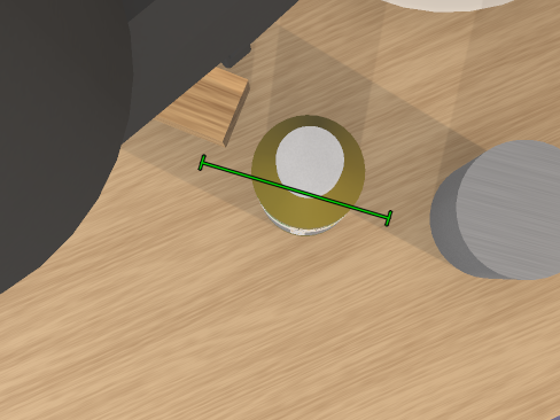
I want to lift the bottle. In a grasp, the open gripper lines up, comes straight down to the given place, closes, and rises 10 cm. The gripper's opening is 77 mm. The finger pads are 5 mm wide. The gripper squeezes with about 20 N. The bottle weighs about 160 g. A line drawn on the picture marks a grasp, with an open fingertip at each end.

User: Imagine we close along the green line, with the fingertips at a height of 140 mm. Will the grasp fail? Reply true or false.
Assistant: true
